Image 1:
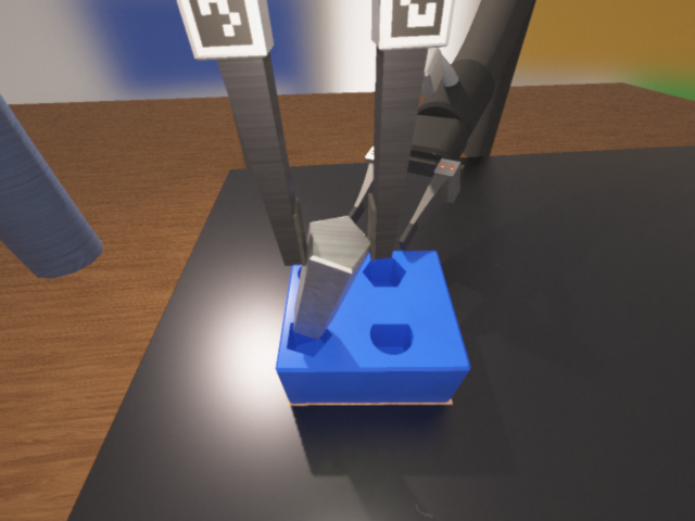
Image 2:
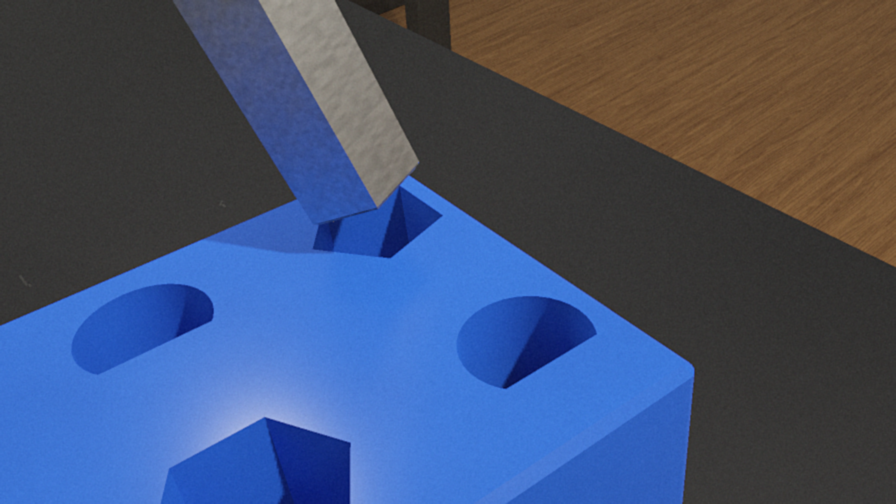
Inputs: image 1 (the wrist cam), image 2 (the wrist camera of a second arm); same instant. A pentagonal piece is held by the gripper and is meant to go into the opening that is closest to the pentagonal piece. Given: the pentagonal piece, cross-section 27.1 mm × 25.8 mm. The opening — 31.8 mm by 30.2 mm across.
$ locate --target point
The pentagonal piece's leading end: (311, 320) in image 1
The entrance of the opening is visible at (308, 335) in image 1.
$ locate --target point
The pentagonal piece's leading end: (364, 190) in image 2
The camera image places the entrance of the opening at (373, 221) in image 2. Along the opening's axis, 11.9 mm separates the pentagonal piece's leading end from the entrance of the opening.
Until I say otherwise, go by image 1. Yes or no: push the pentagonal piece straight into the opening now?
No. Swing the pentagonal piece's rear end 9° left and 17° away from the camera, pivoting on its tip. Turn it 4° clockwise, as seen from its rear end. Shift the pentagonal piece 4 mm left and 4 mm towards the camera. Then slide it straight in.

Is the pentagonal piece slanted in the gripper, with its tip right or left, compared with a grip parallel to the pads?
left
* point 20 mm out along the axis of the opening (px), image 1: (304, 319)
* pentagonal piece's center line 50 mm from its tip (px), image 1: (322, 289)
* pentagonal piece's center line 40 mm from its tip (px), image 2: (271, 30)
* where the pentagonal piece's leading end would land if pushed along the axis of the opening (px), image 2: (372, 234)
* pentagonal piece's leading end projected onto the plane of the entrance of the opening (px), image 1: (313, 329)

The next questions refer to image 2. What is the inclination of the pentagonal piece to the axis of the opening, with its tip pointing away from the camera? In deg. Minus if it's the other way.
-7

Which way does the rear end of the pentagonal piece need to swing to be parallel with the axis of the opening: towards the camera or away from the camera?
towards
